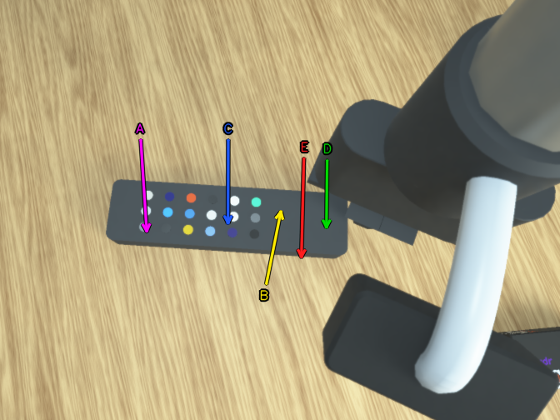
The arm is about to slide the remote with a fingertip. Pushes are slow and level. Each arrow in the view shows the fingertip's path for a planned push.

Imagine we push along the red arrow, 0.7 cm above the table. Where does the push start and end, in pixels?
From (303, 158) to (301, 256)

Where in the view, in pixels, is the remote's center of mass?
(228, 219)

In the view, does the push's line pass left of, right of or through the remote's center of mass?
Right of it

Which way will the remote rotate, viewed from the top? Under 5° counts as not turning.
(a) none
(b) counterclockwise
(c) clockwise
c
